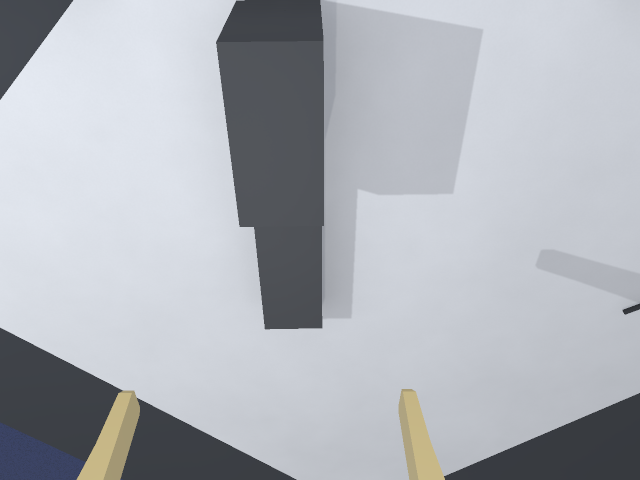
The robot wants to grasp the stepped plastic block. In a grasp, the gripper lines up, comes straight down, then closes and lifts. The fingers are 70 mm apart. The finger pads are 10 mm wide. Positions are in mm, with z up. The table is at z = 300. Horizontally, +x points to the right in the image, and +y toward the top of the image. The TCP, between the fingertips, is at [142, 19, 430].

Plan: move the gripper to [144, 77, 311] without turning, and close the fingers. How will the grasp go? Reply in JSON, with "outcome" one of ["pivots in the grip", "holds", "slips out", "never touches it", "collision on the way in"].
{"outcome": "holds"}

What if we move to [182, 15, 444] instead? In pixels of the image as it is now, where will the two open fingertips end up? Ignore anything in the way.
[288, 451] and [564, 449]

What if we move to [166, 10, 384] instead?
[247, 299] and [445, 299]

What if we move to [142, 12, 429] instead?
[143, 409] and [396, 408]
